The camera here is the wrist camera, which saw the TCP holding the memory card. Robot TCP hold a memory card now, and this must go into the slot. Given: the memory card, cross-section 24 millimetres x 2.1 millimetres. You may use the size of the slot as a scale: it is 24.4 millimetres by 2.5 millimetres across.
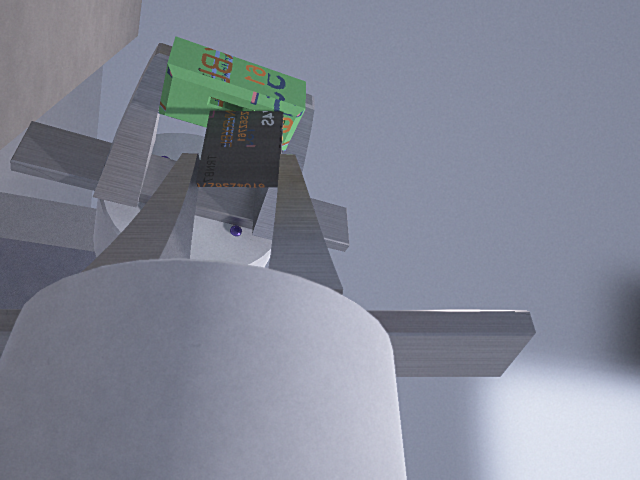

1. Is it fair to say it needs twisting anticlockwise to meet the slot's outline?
No
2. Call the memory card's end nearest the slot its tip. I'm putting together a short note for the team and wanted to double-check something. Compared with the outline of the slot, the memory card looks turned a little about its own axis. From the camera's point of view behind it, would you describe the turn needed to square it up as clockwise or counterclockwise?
Clockwise
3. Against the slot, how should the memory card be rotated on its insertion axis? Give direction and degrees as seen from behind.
Clockwise 21°
